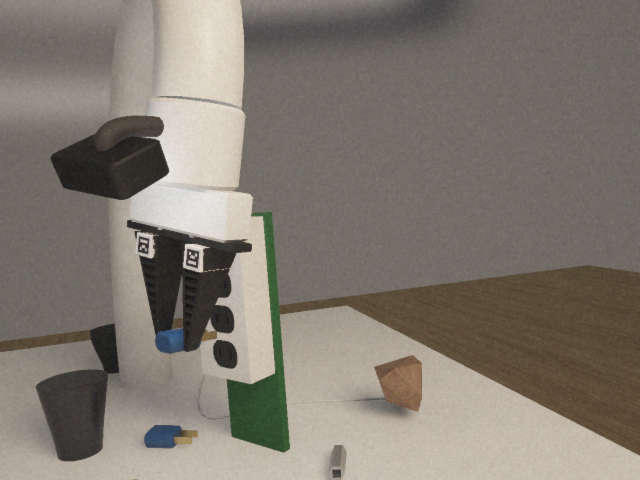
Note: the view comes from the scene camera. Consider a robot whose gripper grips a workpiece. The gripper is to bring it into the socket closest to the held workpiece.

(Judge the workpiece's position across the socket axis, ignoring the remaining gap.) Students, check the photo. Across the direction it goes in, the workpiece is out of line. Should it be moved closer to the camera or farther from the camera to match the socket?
Farther
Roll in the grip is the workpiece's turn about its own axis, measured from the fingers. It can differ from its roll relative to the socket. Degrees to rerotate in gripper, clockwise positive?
+12°
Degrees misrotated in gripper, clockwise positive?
-12°
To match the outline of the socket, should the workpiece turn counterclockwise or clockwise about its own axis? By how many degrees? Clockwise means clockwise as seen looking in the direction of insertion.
2 degrees clockwise
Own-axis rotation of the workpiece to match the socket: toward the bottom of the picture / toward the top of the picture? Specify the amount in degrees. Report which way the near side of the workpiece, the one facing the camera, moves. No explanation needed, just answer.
2 degrees down
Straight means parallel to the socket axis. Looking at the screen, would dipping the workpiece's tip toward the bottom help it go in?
No
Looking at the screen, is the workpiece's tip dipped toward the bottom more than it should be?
Yes
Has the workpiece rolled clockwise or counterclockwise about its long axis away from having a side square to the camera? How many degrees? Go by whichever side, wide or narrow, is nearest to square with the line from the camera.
11 degrees clockwise
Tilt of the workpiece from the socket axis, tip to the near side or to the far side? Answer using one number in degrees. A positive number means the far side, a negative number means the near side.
-5
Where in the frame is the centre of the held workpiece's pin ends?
(212, 333)
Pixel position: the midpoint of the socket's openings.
(221, 319)
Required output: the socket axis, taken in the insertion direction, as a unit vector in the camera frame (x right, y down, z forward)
[0.60, -0.11, 0.79]
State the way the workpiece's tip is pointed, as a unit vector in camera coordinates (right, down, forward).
[0.70, -0.03, 0.72]
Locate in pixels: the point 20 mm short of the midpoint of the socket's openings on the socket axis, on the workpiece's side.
(203, 324)
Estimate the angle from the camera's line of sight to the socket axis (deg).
49
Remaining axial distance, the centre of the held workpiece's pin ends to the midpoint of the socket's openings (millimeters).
17.9 mm
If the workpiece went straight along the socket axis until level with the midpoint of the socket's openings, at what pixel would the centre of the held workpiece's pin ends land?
(228, 328)
